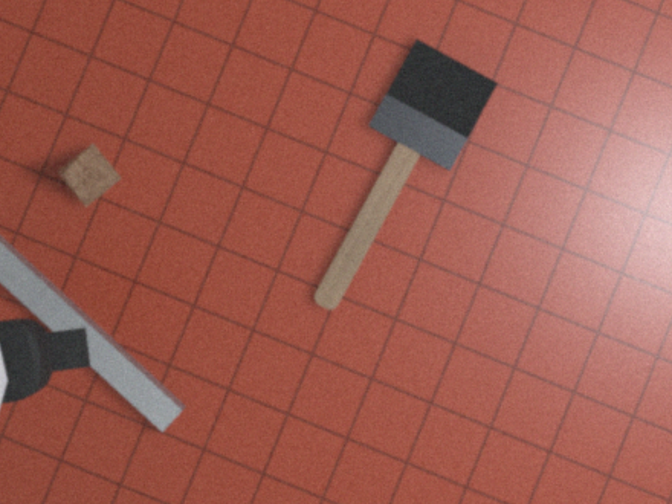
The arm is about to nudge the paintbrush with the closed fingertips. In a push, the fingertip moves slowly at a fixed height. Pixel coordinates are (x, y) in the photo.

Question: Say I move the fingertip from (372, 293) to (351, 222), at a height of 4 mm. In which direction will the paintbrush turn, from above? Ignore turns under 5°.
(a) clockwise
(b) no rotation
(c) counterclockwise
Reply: a
